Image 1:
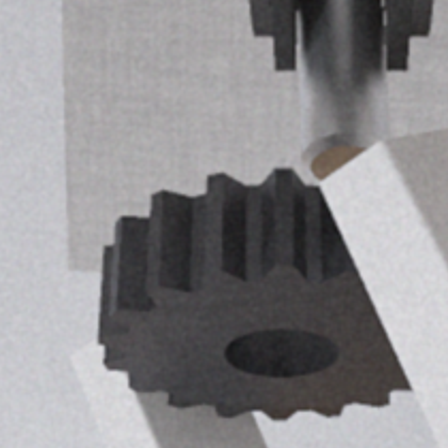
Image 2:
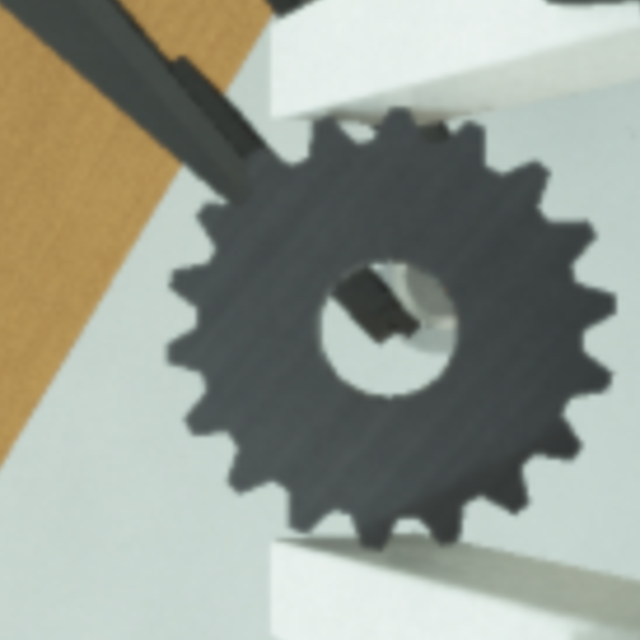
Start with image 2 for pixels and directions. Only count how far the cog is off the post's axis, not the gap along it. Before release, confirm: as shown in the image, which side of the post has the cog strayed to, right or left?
Left
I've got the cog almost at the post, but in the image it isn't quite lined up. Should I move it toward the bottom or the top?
top
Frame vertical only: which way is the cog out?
Toward the bottom
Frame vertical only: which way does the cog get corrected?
Toward the top
